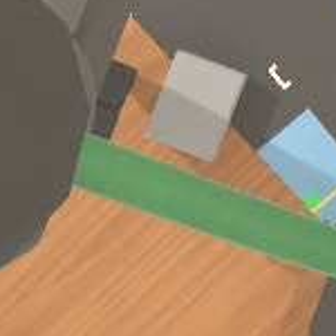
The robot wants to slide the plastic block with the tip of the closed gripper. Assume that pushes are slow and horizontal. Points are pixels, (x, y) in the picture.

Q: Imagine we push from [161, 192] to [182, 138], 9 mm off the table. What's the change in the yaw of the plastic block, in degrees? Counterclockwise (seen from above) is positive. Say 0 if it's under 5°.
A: 0
